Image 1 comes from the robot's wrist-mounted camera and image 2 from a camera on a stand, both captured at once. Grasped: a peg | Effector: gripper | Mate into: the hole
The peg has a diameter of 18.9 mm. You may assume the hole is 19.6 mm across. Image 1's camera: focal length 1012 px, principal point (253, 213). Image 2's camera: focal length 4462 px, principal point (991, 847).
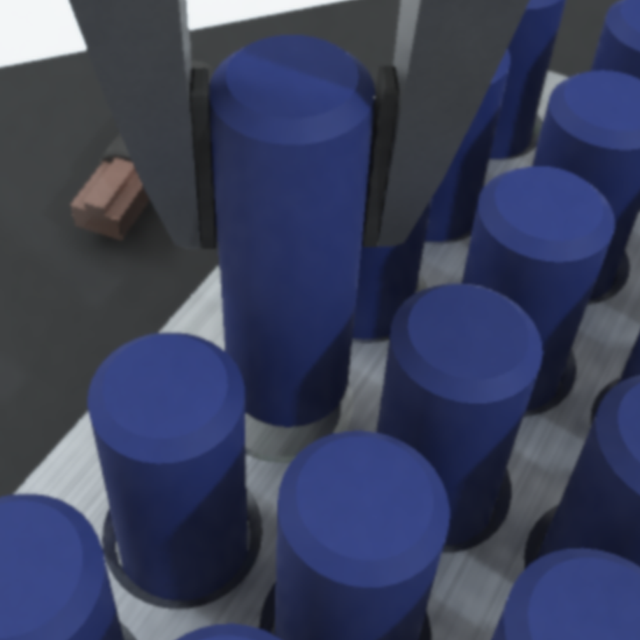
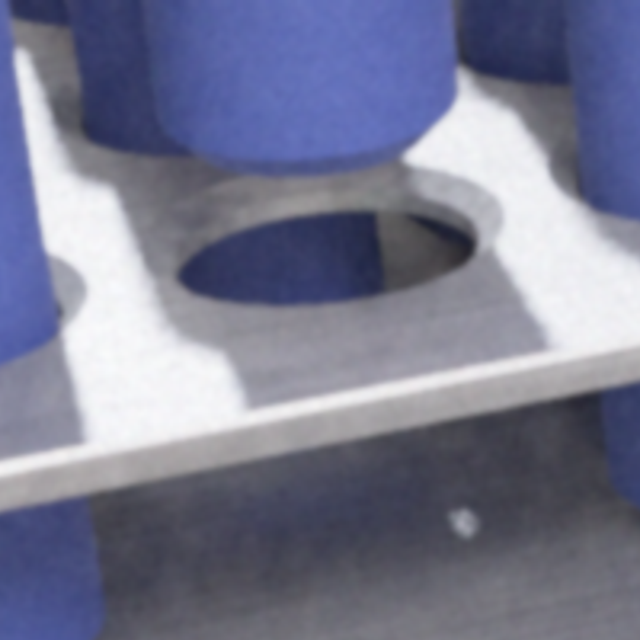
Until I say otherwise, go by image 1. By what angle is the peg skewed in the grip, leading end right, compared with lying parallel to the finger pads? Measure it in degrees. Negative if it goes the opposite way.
1

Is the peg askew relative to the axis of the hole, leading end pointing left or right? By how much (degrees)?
0 degrees

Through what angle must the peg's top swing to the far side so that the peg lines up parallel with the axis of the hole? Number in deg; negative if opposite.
1

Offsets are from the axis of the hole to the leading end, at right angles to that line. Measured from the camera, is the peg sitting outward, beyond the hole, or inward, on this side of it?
Inward

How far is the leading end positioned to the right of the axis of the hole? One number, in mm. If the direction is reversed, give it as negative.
1.0

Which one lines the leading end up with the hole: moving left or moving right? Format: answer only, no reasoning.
Left
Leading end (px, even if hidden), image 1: (287, 381)
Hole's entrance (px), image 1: (280, 398)
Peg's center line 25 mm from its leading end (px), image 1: (288, 277)
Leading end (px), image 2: (312, 133)
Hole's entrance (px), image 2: (323, 231)
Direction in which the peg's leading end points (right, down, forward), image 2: [0.02, 0.86, 0.51]
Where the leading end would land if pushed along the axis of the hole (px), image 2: (323, 222)
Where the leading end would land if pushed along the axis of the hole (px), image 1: (286, 403)

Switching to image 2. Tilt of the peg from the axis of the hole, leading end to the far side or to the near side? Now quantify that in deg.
0 degrees
